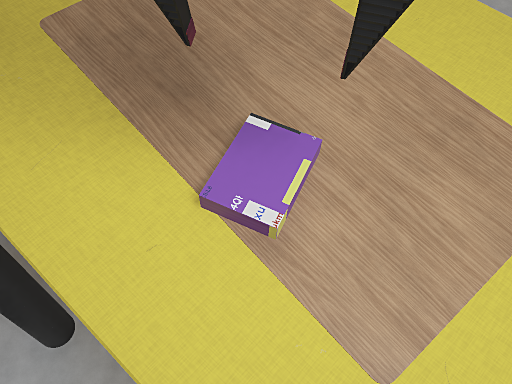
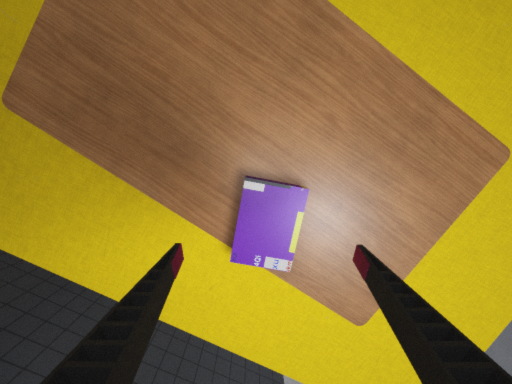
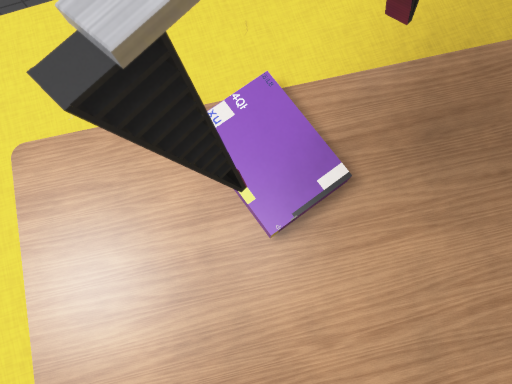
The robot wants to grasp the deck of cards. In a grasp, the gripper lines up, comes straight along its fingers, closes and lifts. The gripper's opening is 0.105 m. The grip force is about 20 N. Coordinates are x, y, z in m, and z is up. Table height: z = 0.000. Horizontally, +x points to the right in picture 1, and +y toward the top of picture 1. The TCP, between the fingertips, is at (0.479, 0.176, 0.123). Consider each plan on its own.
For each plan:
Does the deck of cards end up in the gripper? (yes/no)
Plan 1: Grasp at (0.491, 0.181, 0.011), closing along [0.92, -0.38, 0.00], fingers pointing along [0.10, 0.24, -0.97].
yes
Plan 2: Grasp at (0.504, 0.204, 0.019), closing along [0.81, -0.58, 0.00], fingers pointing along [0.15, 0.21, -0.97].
no
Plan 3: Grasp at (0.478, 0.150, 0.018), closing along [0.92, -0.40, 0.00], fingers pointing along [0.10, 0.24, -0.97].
yes
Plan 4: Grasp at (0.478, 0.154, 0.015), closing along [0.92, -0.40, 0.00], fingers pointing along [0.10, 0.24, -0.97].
yes
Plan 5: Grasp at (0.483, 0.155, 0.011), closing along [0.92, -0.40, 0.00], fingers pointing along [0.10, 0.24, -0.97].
yes
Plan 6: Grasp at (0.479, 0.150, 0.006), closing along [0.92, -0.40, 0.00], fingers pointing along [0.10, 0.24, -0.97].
yes
